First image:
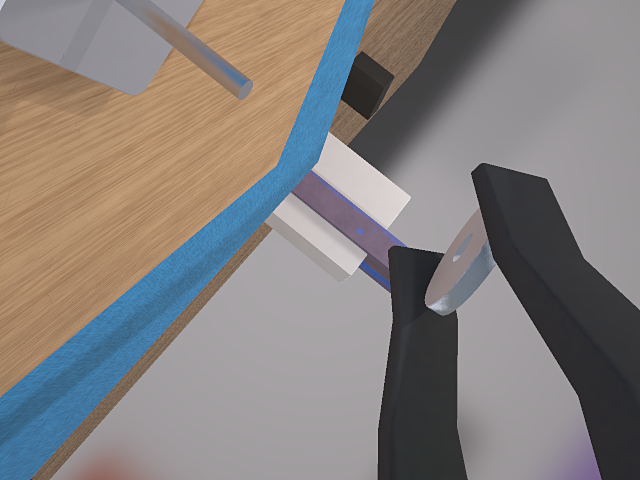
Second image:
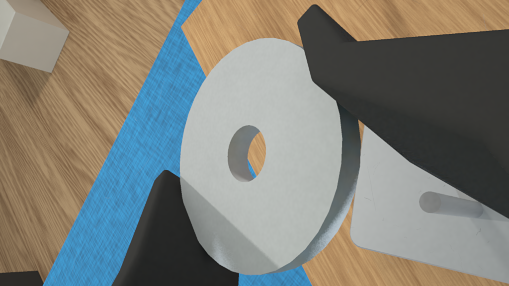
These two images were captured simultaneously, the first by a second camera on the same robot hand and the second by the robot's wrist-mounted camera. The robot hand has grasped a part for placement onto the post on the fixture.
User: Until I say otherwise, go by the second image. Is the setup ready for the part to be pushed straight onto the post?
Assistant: Not yet. Swing the part's back end 3.4° toward the top of the picture and 7.1° to the near side, pivoting on its leading end. Shift the part 3 mm toward the bottom of the picture and 4 mm to the near side. Then guide it straight on.
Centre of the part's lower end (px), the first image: [462, 247]
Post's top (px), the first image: [245, 90]
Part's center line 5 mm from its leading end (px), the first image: [476, 255]
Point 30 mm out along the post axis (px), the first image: [318, 148]
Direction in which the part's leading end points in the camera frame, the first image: [-0.84, -0.53, 0.11]
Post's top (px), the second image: [429, 202]
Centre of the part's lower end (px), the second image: [266, 156]
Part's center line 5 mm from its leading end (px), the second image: [247, 153]
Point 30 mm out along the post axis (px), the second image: [394, 196]
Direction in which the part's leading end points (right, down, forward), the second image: [0.73, 0.11, 0.68]
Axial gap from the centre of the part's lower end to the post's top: 86 mm
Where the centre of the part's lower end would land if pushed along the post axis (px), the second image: [419, 190]
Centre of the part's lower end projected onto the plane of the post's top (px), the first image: [256, 83]

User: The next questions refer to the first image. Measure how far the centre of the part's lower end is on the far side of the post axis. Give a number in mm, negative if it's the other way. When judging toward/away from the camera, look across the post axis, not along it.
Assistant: 4

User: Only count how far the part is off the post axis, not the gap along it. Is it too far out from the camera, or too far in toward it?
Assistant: Too far out from the camera, 4 mm.

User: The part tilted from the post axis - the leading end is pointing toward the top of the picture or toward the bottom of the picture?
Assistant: Down

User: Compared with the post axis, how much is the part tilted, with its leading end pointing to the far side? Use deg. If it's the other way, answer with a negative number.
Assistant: 2.9

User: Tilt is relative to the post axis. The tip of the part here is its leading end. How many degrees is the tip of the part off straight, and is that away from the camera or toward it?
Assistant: 2.9°, away from the camera
